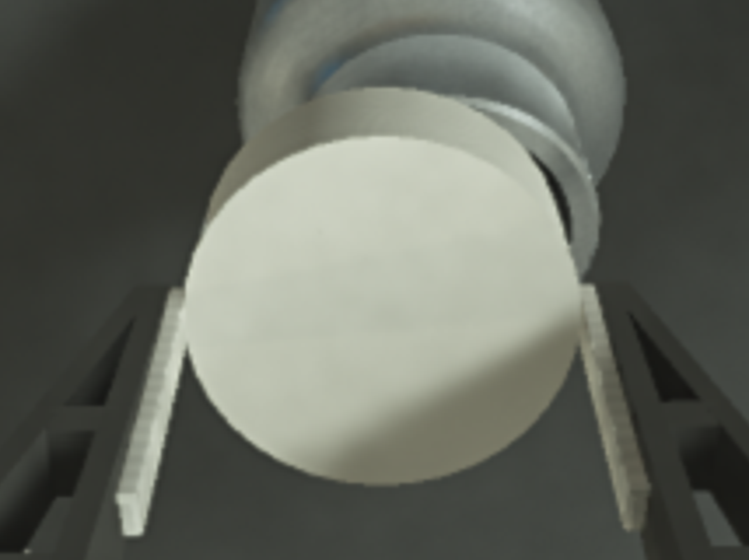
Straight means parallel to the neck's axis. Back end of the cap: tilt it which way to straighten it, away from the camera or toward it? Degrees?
Away from the camera, 7°
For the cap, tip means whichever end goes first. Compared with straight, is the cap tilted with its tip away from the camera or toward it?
It's tilted with its tip away from the camera.
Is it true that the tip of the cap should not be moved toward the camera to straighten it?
No
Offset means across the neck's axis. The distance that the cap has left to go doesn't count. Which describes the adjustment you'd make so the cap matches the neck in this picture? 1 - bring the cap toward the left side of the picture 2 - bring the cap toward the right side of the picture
2
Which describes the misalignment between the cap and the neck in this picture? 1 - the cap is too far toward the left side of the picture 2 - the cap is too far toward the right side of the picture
1
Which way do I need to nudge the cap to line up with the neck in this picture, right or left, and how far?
Right, 7.5 mm
